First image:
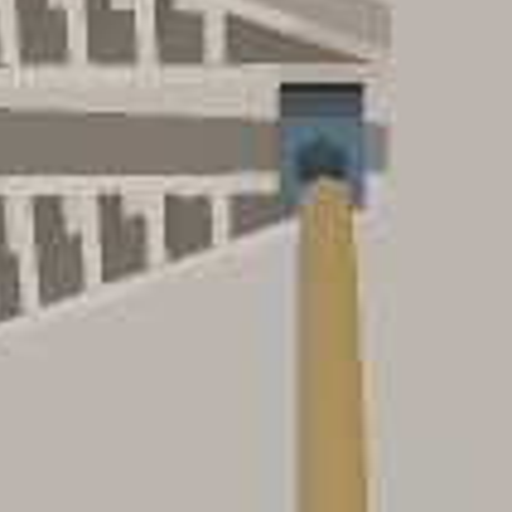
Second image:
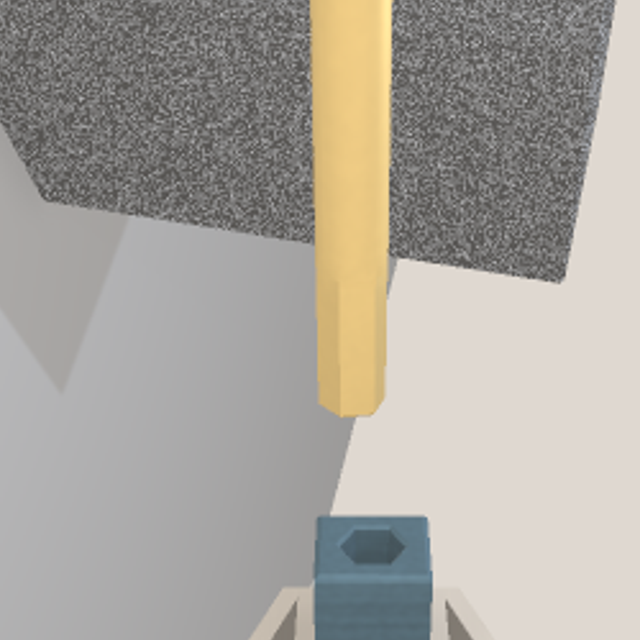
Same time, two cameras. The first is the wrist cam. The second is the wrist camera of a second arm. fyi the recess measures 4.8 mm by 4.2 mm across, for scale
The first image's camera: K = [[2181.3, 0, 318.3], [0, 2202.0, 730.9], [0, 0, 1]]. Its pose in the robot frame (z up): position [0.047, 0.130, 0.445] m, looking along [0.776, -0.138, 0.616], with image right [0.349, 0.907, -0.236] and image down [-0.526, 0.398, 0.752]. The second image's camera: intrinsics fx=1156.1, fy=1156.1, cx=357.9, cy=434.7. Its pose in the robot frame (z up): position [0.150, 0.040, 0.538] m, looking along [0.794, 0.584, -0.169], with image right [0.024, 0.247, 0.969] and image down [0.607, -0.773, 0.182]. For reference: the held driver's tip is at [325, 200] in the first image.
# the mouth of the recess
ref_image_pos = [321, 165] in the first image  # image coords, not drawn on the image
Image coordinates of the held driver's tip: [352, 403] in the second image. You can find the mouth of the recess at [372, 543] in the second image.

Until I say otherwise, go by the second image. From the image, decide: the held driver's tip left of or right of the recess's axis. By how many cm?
0.15 cm left
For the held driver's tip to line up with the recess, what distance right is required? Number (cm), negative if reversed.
0.15
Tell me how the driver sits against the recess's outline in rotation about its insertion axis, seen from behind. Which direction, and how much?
Counterclockwise, 11 degrees
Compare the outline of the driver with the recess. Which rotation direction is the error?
Counterclockwise
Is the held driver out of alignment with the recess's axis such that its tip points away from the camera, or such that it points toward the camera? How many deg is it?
0°
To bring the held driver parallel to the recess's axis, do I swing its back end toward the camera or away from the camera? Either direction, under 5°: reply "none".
none
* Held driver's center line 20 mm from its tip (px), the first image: [328, 302]
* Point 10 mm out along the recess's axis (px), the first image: [321, 209]
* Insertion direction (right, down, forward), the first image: [0.00, -0.58, 0.81]
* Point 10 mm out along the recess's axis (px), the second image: [373, 427]
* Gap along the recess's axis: 1.16 cm
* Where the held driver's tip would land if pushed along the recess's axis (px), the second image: [352, 540]
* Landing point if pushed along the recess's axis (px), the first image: [325, 148]
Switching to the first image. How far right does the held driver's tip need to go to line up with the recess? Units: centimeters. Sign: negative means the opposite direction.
-0.04
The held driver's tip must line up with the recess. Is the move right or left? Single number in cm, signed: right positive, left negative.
-0.04
